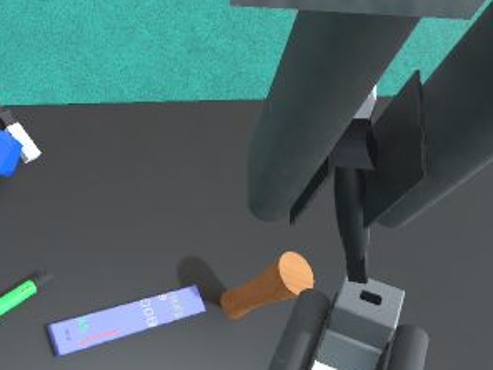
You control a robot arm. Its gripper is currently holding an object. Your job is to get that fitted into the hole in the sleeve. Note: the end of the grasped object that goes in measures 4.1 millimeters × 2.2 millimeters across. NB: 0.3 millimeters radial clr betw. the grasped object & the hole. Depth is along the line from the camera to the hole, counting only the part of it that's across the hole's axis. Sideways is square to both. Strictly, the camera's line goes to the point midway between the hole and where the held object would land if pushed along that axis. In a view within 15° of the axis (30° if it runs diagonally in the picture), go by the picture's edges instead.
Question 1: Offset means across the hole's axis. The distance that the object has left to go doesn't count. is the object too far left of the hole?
yes
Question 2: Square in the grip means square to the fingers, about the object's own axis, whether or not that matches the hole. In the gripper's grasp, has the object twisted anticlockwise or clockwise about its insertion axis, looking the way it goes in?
Clockwise
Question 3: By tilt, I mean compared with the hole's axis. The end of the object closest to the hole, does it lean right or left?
It leans right.
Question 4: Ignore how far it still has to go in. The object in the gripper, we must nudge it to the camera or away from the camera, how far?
Away from the camera, 6.0 mm.
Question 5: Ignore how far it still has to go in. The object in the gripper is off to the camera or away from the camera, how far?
To the camera, 6.0 mm.
